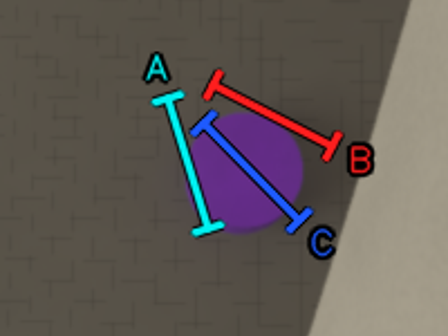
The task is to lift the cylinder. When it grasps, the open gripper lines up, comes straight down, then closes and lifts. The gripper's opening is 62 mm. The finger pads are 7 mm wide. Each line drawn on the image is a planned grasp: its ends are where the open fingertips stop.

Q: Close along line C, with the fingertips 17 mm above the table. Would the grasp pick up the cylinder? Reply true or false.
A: true
